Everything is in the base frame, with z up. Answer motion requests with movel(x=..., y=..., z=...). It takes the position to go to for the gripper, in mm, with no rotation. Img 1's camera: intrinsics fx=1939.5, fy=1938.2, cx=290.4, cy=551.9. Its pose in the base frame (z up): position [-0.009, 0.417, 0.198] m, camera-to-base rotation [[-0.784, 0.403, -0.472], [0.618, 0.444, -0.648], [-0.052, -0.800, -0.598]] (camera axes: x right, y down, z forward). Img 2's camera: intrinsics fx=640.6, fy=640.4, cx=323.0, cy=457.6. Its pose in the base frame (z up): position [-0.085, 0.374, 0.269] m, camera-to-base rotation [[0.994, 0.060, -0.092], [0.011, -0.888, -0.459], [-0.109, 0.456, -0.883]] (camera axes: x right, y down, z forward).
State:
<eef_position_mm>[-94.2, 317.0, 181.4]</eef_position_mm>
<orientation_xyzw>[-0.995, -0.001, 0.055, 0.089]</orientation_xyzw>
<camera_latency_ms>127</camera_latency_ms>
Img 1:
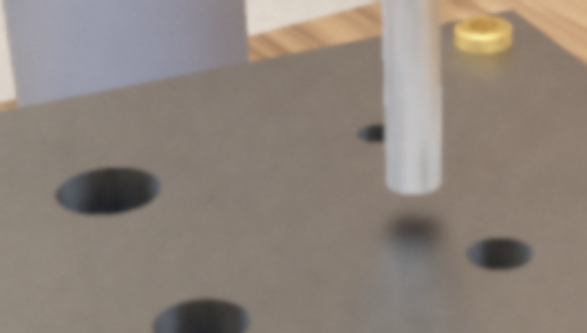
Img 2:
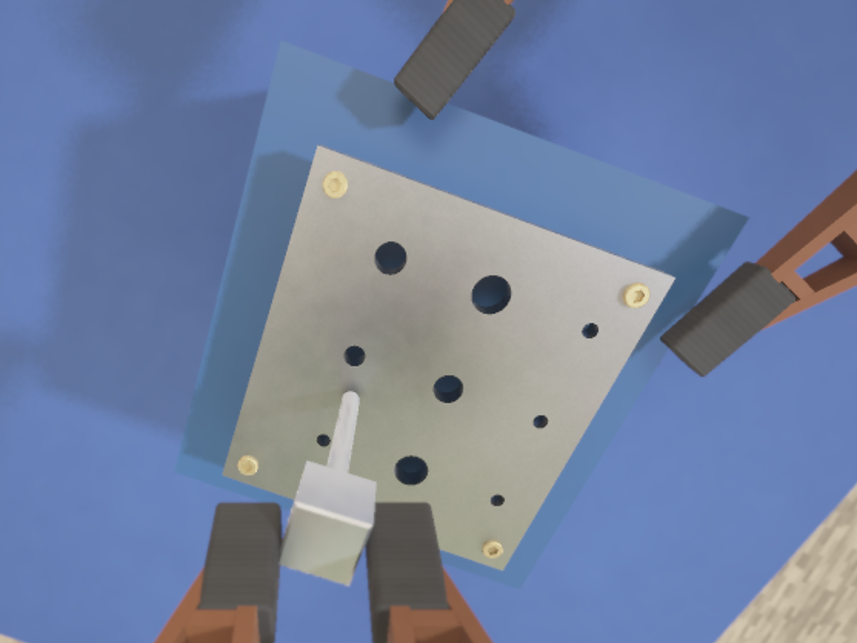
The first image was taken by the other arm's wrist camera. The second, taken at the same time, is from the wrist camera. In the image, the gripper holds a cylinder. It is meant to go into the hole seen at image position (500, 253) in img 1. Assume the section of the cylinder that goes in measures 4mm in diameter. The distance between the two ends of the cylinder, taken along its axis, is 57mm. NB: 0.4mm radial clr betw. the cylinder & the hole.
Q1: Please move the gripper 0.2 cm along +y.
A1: movel(x=-94.2, y=319.0, z=181.4)
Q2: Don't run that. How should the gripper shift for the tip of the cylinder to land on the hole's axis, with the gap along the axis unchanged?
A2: movel(x=-93.8, y=326.6, z=181.4)
